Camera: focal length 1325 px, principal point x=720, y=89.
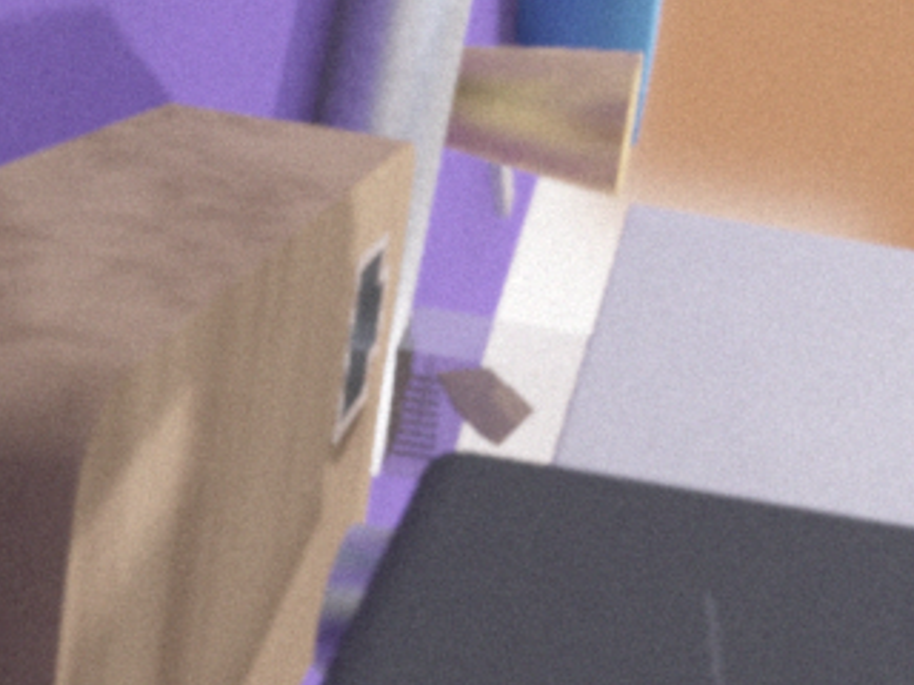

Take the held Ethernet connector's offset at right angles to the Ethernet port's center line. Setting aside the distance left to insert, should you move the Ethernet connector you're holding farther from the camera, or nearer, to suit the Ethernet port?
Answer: Nearer

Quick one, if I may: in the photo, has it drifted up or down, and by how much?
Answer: Down, 4 mm
